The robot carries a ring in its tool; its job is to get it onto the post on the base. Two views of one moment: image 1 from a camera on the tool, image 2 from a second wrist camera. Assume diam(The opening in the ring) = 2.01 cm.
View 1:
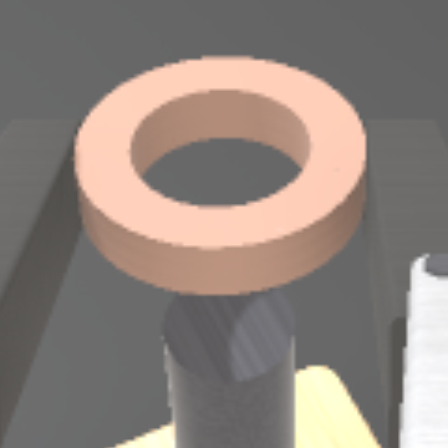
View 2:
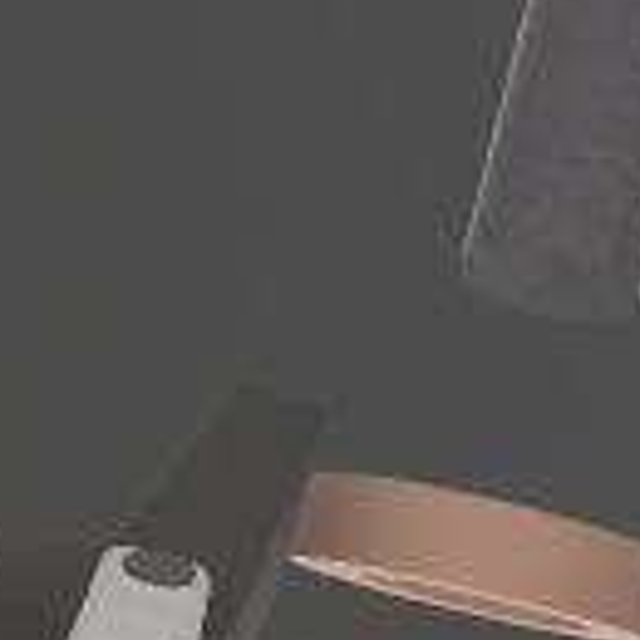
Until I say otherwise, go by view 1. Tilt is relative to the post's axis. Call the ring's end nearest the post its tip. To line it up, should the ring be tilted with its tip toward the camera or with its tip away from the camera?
Tilt it 8.5° with its tip away from the camera.
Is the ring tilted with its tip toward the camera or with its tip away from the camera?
It's tilted 8.5° with its tip toward the camera.
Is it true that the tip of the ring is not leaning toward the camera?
No
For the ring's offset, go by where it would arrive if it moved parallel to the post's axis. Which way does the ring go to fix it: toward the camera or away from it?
Toward the camera, 3.7 mm.
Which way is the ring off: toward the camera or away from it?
Away from the camera, 3.7 mm.
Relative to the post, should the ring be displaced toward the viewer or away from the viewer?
Toward the viewer
